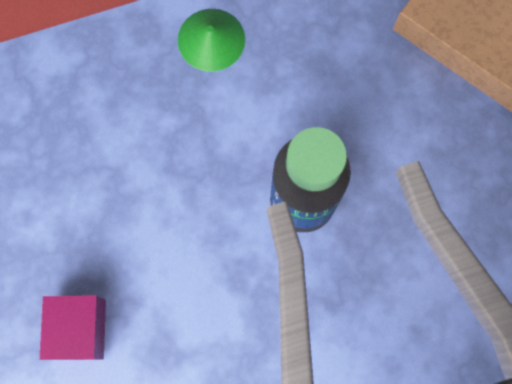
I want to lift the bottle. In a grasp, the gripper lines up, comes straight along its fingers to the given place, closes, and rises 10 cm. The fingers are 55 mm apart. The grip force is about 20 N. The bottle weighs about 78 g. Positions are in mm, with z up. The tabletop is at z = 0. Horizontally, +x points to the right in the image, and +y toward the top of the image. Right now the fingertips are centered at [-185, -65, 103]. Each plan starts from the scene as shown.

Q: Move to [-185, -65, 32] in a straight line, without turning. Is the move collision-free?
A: Yes.

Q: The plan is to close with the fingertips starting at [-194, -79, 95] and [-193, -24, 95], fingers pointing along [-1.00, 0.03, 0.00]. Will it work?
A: Yes.

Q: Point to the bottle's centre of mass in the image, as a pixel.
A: [308, 182]

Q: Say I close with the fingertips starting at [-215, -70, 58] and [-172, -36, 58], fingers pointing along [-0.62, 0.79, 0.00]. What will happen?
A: It's held firmly, and lifts cleanly.

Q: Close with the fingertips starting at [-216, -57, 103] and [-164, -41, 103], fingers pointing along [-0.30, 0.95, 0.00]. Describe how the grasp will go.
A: It's held firmly, and lifts cleanly.

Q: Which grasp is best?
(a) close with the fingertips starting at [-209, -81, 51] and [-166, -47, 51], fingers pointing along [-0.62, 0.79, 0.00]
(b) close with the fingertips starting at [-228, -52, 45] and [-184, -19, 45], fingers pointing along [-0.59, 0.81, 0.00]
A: (b)

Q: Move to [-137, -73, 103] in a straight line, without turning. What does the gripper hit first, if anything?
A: Nothing
